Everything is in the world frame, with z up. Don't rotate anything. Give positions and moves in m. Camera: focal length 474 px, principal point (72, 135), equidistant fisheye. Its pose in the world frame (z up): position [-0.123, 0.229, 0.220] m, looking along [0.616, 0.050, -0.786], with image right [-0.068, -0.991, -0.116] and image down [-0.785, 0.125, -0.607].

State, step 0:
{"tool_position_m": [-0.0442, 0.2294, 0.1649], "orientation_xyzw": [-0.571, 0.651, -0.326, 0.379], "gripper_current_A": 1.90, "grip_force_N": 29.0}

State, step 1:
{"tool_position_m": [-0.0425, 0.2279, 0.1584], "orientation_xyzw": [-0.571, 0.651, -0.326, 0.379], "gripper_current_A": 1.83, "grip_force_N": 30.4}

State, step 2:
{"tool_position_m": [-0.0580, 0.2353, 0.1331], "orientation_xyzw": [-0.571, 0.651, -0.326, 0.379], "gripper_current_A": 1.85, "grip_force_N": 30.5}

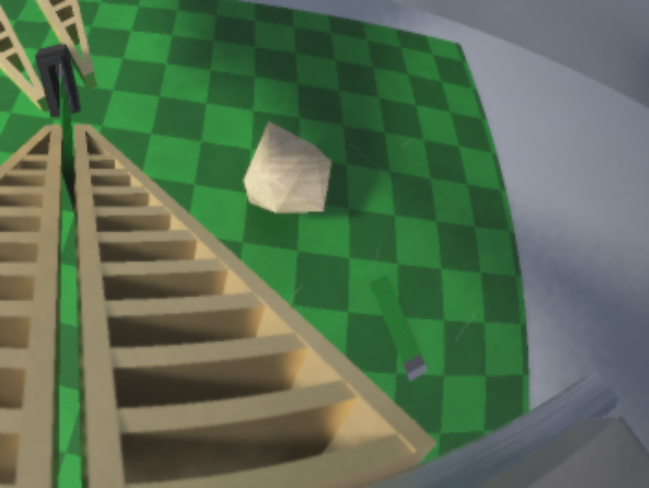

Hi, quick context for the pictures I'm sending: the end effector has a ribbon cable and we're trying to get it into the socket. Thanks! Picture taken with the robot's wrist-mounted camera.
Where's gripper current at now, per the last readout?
1.85 A
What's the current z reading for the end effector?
0.1331
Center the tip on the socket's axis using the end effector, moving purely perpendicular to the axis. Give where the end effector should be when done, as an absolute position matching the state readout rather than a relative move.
[-0.0591, 0.2381, 0.1316]
